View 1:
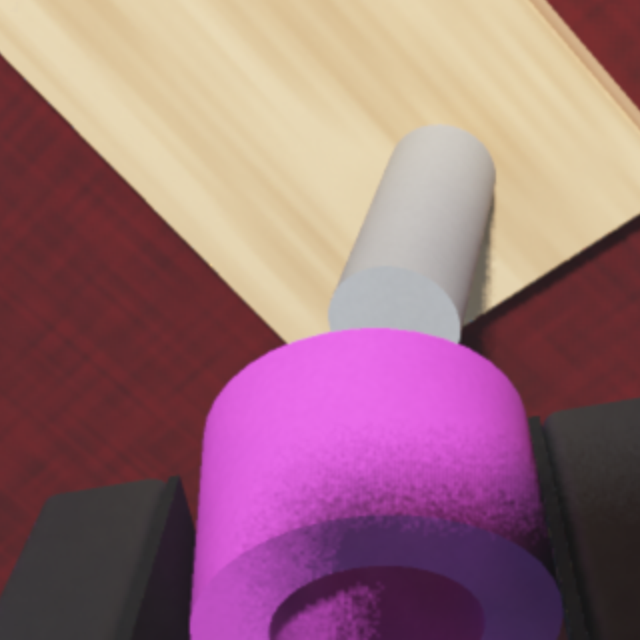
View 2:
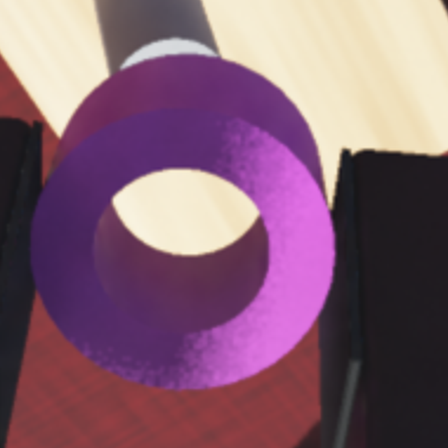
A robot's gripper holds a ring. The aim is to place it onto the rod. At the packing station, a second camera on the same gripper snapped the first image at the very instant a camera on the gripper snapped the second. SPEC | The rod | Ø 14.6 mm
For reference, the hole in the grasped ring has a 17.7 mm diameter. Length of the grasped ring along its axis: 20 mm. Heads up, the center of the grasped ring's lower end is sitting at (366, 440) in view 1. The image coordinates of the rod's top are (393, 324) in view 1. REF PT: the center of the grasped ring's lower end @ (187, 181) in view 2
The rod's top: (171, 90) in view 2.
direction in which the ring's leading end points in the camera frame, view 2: [0.03, -0.27, 0.96]

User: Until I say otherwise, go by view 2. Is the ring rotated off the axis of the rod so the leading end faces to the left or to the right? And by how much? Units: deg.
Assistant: right, 7 deg

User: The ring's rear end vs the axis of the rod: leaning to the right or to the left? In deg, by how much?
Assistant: left, 7 deg
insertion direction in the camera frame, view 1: [0.20, -0.44, 0.88]
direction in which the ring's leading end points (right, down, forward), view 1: [-0.05, -0.61, 0.79]
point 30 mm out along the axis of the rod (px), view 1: (332, 515)
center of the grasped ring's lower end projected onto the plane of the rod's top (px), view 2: (163, 90)

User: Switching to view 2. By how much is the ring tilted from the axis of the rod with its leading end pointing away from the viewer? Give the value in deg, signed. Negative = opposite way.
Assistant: 16
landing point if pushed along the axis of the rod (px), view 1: (402, 323)
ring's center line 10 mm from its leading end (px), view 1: (371, 530)

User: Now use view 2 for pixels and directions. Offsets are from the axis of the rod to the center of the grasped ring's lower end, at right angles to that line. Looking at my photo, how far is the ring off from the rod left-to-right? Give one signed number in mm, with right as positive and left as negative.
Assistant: -1.0 mm

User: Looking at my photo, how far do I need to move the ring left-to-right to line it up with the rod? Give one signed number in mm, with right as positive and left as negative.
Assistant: +1.0 mm
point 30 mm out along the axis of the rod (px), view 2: (211, 235)
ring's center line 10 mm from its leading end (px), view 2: (185, 215)
